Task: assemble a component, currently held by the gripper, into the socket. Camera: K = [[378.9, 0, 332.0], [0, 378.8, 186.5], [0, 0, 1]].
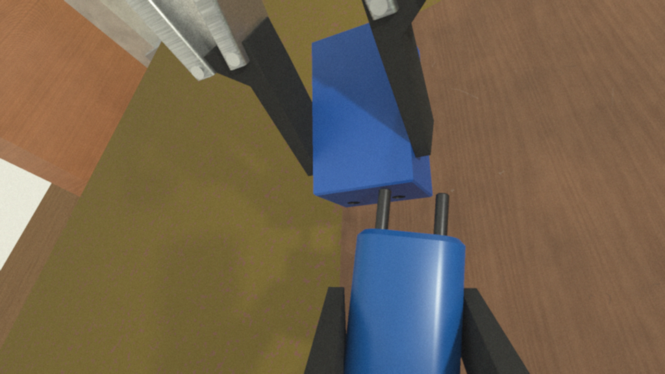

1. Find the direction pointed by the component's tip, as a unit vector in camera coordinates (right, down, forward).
[0.13, -0.96, 0.24]
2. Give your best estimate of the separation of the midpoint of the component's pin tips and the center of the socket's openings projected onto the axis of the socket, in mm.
2.4 mm
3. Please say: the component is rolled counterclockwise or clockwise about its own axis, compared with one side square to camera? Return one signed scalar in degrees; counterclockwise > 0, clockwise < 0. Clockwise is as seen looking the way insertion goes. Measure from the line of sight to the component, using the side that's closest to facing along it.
-1
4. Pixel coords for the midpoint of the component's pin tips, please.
x=413, y=191
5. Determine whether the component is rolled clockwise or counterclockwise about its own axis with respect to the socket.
clockwise
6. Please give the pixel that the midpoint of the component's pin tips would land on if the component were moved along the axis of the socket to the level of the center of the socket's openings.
x=413, y=184
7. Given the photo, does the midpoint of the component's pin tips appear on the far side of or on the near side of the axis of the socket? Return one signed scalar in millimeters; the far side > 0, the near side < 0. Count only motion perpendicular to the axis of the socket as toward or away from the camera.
-20.6
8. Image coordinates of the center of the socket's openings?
x=375, y=200
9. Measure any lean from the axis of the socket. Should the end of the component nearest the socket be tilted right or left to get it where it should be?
left
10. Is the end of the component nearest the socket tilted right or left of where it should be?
right
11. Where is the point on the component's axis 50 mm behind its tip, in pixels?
x=401, y=349
